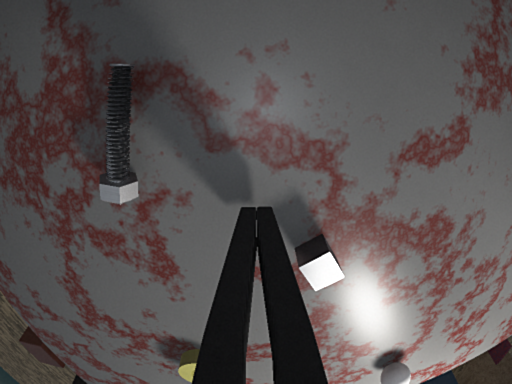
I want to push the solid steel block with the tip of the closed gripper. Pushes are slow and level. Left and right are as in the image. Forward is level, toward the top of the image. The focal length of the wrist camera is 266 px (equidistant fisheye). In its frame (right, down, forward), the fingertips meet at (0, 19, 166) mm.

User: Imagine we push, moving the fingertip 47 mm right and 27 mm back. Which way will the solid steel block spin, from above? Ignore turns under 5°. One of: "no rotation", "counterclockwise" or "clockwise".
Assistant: clockwise

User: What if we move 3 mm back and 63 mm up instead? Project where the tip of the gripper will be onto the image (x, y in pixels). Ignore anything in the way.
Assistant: (257, 299)

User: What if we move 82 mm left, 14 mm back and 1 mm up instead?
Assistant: (137, 237)

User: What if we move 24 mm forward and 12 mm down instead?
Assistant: (256, 178)
